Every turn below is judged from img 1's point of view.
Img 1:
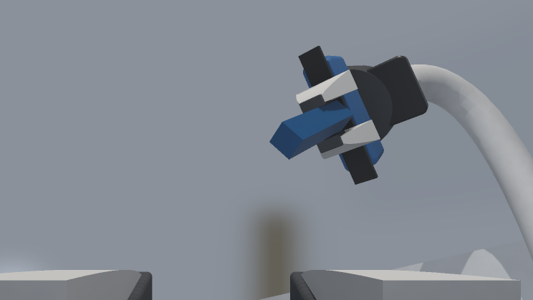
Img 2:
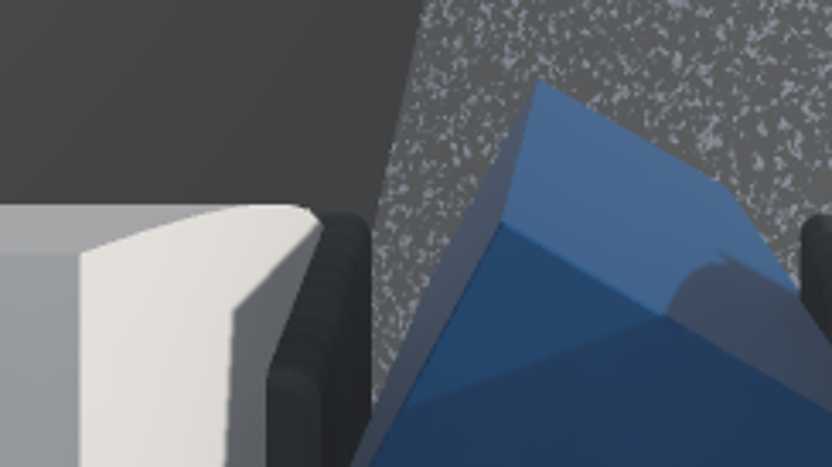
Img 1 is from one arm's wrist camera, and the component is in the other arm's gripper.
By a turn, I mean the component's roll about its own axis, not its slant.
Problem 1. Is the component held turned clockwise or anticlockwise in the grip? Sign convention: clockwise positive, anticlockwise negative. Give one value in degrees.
-29
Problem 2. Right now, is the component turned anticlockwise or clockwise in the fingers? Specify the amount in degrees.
Anticlockwise, 29 deg
